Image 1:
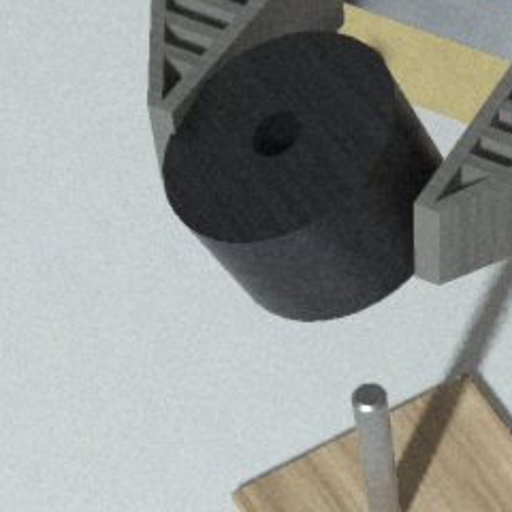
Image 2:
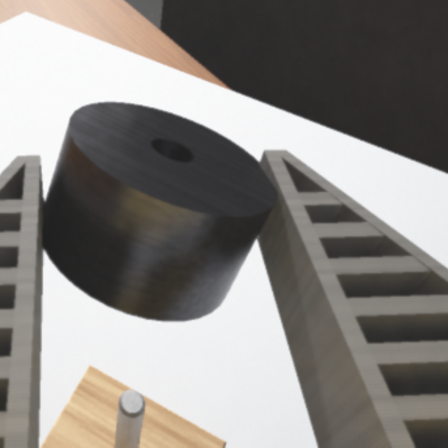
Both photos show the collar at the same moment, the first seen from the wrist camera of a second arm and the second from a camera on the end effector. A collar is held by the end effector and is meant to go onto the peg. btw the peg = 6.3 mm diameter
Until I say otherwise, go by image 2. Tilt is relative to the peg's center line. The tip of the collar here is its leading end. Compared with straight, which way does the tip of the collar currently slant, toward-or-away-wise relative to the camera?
Toward the camera
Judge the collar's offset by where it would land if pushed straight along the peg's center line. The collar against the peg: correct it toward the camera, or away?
toward the camera
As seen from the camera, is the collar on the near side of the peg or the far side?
far
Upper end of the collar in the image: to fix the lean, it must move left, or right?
left
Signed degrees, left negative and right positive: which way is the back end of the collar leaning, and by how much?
+14°
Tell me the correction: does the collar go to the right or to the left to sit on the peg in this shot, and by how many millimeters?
To the right, 3 millimeters
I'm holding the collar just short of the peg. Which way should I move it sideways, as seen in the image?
Right.
